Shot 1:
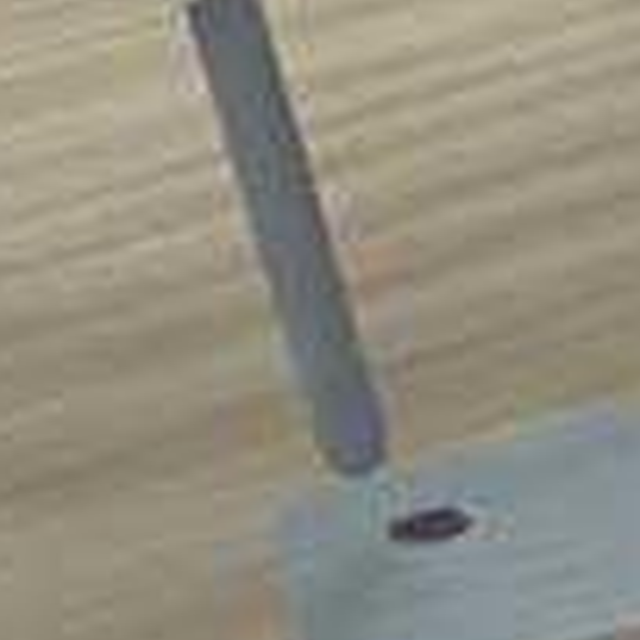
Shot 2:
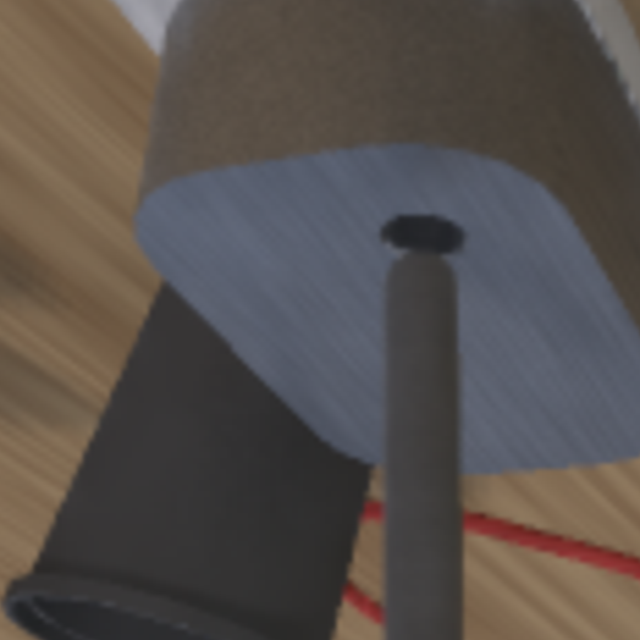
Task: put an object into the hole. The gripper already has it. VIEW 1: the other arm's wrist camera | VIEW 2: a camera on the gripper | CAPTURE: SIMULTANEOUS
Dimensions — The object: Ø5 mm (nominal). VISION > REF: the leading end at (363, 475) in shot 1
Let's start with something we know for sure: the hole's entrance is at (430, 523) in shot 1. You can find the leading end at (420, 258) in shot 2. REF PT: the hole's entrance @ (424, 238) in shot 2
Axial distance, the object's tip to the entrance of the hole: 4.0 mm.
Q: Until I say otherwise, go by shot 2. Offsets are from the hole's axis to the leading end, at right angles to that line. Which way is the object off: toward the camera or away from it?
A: Toward the camera, 4.1 mm.
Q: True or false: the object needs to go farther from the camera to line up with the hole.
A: True
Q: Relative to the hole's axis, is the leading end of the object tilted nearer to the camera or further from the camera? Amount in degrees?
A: 8° further
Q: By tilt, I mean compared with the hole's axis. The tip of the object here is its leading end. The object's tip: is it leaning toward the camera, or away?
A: away
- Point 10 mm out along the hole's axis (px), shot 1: (407, 397)
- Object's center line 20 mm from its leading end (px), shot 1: (283, 206)
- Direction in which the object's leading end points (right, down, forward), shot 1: [0.19, 0.90, 0.39]
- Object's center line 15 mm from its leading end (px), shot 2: (422, 446)
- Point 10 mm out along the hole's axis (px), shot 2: (410, 365)
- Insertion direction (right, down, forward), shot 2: [0.10, -0.93, 0.35]
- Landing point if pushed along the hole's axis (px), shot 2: (426, 206)
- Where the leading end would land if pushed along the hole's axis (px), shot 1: (373, 525)
